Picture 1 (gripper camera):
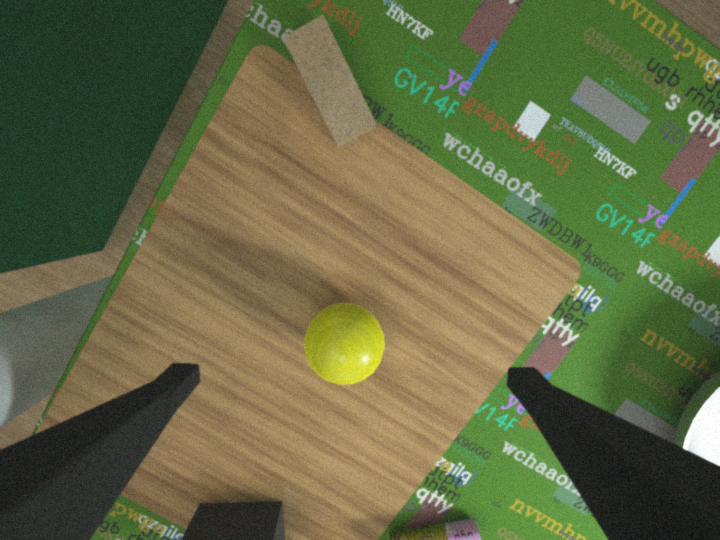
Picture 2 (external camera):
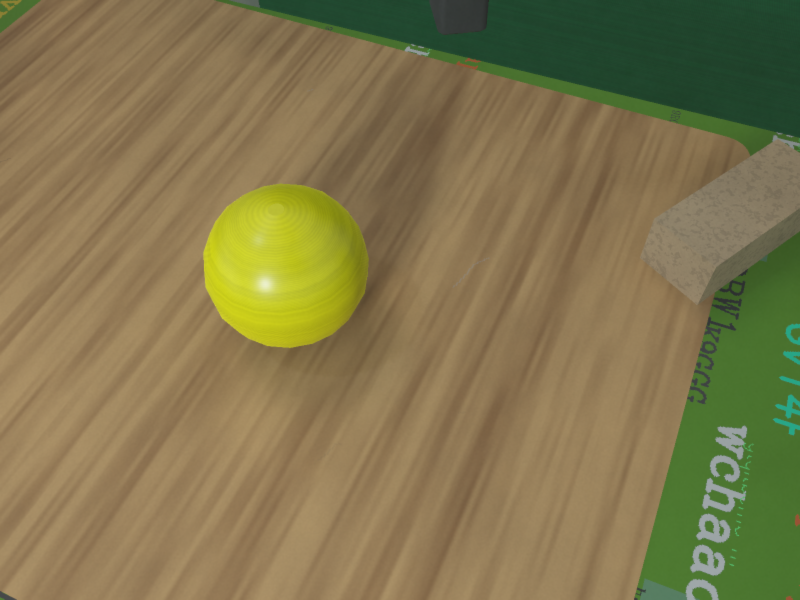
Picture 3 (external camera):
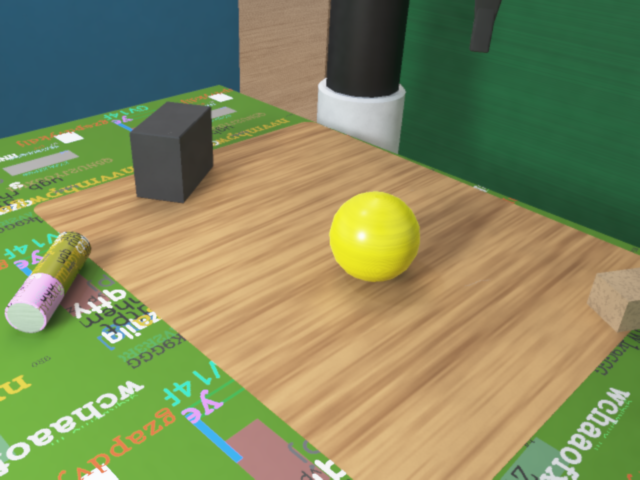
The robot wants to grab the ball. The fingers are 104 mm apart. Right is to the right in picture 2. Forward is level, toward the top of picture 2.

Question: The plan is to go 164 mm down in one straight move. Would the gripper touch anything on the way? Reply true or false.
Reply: true
